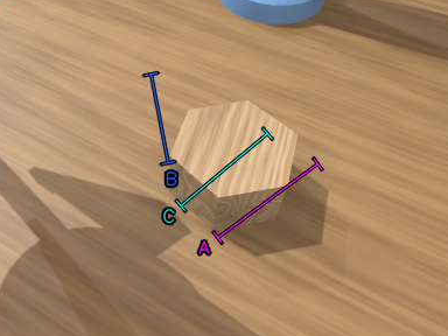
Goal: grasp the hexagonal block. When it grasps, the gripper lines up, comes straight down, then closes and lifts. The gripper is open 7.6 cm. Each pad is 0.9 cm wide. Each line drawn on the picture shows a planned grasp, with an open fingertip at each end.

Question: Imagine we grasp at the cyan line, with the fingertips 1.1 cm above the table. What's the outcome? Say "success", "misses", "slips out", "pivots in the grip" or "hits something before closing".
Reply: success
